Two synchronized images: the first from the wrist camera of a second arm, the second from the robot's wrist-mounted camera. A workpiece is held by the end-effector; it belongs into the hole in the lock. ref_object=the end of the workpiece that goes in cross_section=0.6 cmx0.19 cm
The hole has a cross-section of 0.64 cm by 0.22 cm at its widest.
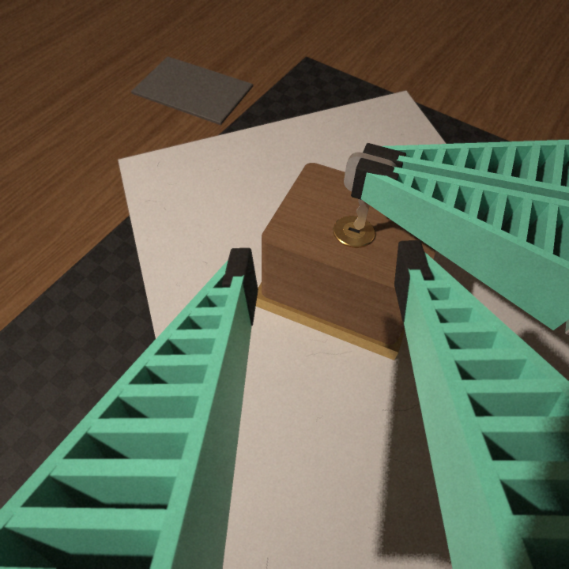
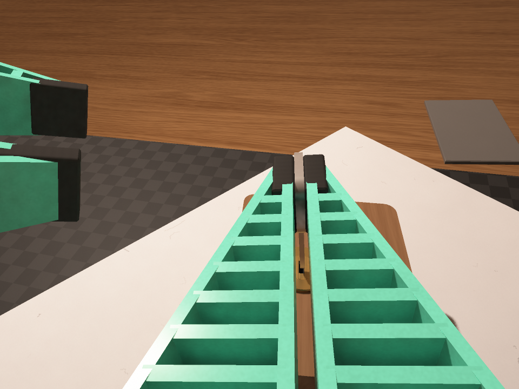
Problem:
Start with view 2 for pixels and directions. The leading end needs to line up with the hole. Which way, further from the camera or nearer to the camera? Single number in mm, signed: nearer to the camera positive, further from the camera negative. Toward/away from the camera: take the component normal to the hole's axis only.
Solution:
-1.6
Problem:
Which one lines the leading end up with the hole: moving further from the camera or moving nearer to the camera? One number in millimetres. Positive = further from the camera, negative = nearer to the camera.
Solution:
1.6
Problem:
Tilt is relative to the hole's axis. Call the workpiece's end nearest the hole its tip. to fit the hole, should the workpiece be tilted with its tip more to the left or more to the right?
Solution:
left
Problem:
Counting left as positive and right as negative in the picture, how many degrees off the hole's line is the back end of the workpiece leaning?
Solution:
7°
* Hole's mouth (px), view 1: (354,230)
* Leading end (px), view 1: (357,228)
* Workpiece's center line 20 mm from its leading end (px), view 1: (363,203)
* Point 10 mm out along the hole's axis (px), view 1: (357,217)
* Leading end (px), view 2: (302,266)
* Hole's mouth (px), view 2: (301,267)
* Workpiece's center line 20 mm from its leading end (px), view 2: (301,231)
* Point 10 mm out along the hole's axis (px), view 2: (304,250)
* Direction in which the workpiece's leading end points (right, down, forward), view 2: [0.09, 0.76, 0.64]
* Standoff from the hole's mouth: 2.2 mm
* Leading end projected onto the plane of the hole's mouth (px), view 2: (301,270)
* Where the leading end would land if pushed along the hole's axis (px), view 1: (357,231)
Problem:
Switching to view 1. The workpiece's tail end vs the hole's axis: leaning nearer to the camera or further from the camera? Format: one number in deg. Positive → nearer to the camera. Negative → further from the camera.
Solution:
7
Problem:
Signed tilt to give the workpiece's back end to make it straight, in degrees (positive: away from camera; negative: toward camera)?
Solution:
+7°
